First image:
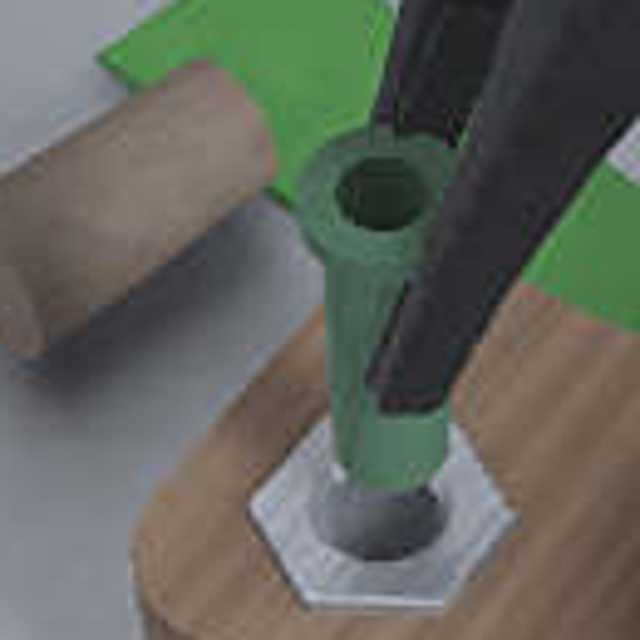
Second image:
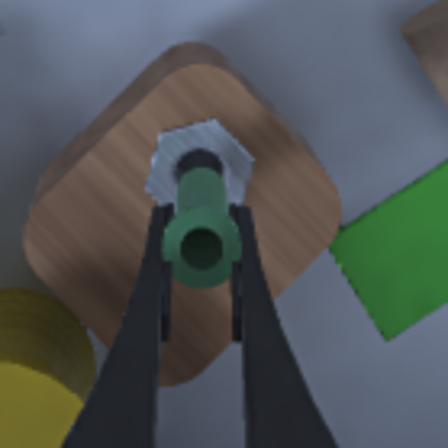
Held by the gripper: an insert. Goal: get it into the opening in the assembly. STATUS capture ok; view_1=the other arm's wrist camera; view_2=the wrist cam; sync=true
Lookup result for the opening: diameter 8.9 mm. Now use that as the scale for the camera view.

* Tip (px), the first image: (391, 443)
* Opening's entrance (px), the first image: (380, 506)
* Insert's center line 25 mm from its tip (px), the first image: (383, 223)
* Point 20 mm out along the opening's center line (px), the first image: (369, 329)
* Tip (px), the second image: (201, 193)
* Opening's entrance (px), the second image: (200, 175)
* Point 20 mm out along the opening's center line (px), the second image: (207, 209)
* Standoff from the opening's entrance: 7.2 mm
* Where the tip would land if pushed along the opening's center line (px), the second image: (199, 181)
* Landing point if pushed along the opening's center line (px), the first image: (394, 504)
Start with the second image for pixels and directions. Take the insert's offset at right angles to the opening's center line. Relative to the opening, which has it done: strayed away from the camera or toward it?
away
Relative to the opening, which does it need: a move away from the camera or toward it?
toward
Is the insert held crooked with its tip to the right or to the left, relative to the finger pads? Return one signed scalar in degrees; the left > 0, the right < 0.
0
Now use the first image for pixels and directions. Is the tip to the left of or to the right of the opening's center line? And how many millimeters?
Right, 1.1 mm
